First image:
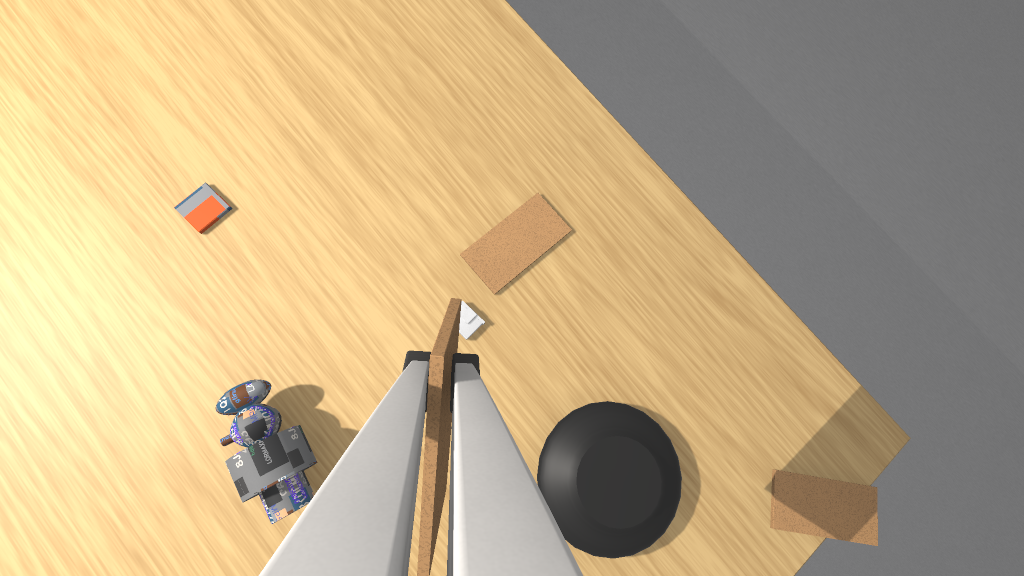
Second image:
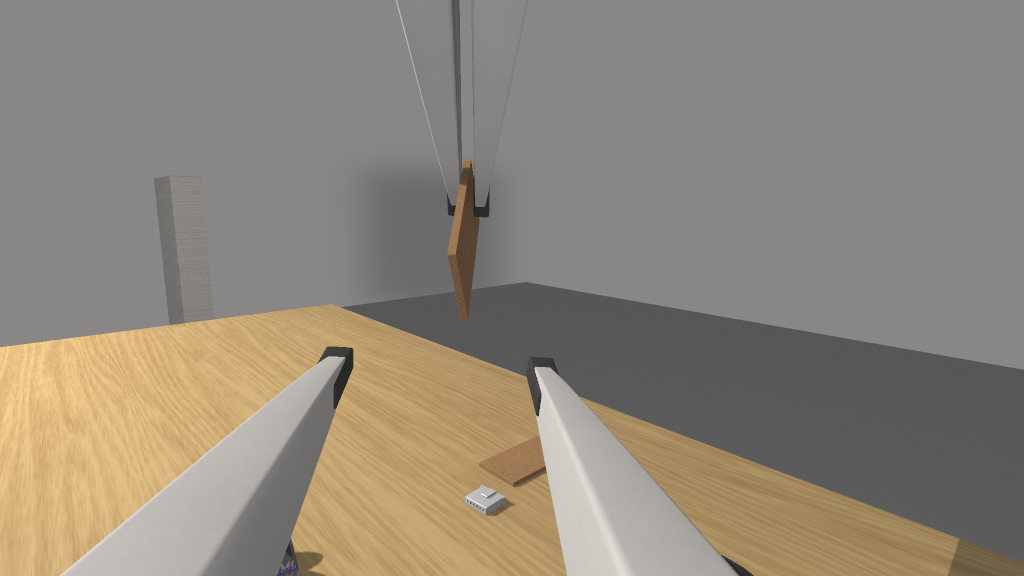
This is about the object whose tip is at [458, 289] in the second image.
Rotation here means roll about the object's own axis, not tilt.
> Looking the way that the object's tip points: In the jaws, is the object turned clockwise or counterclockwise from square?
clockwise
